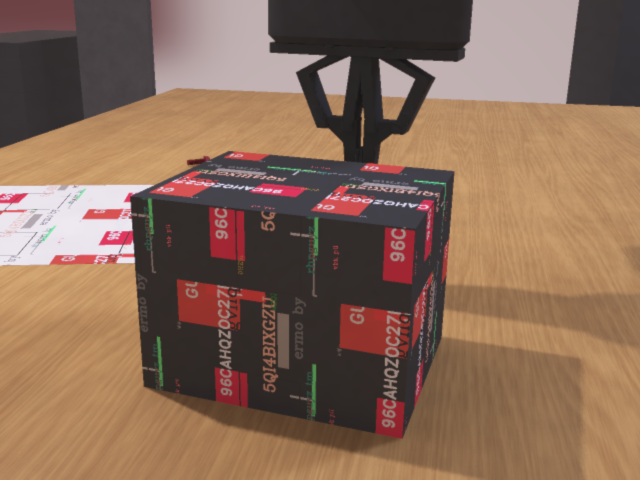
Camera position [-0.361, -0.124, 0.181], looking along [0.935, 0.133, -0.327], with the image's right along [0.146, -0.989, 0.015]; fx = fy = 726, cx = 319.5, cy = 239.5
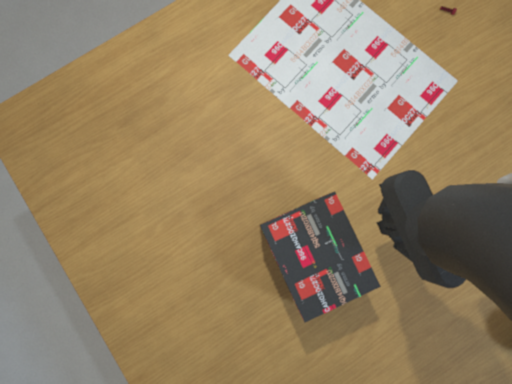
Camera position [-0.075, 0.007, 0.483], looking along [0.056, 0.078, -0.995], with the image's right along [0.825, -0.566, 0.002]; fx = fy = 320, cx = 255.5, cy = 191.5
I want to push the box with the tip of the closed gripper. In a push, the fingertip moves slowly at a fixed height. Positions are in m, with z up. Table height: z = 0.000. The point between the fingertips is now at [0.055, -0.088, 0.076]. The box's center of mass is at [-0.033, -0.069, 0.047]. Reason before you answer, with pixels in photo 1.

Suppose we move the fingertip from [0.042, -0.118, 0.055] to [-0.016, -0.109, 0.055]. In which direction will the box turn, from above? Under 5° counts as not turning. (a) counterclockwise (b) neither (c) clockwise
Center of mass: [304, 275]
Path: [408, 220] to [387, 253]
Looking along the push, its line passes 0.037 m left of the center of mass.
Pushing on the left turns it clockwise.
Answer: c
